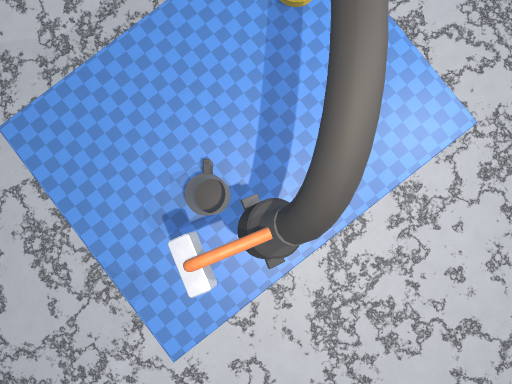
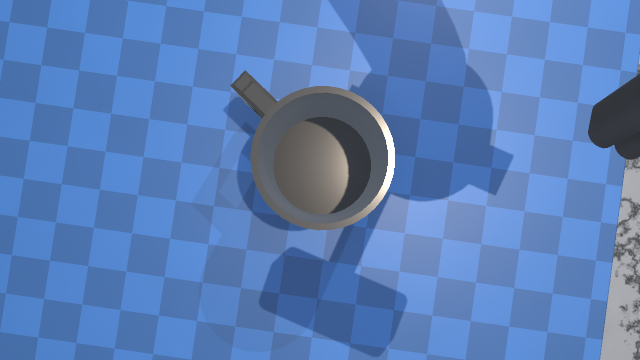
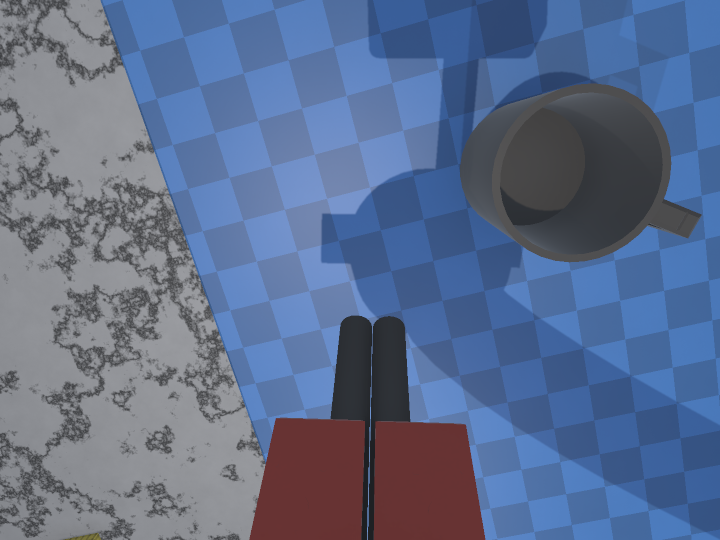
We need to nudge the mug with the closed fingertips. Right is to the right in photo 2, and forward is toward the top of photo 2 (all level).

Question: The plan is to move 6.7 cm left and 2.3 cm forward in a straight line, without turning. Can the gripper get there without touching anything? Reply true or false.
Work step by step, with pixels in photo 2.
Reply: Path of the gripper's tip: (614, 131) to (412, 63)
Height above the table: 16.4 cm to 16.4 cm
Nothing is in the way.
Answer: true
